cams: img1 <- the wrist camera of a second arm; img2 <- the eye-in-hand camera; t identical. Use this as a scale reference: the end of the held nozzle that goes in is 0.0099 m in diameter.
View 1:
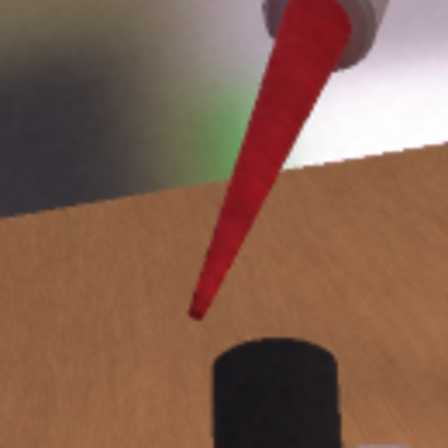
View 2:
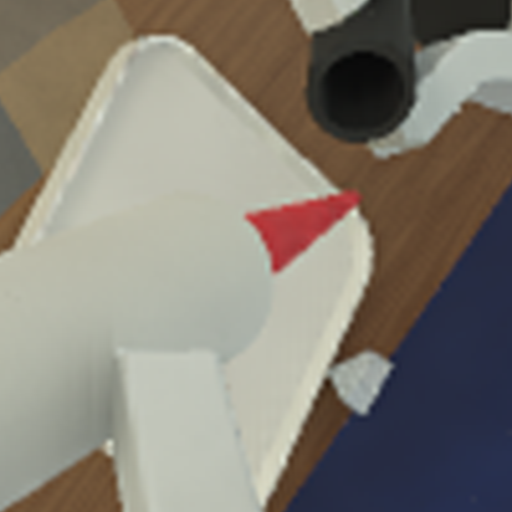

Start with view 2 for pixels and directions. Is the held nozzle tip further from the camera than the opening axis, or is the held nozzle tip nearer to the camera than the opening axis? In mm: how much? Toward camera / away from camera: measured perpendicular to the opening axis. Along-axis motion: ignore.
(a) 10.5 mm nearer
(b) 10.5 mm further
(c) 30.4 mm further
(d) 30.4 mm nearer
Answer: b
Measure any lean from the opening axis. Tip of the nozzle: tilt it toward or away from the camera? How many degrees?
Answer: Toward, 13°
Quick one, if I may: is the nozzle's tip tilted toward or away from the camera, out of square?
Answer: Away
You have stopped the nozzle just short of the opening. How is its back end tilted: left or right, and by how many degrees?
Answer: Left, 16°
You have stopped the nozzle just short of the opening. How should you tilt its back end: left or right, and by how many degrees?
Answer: Right, 16°
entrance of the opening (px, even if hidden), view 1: (274, 365)
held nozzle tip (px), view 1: (195, 314)
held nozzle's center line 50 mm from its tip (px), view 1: (311, 37)
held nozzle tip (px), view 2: (353, 198)
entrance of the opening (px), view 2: (361, 92)
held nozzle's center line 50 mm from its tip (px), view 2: (202, 273)
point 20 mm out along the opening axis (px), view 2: (361, 145)
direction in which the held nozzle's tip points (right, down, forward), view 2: [0.52, -0.26, 0.81]
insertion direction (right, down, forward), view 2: [0.24, -0.49, 0.84]
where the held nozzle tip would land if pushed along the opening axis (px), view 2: (353, 171)
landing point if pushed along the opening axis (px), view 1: (196, 390)
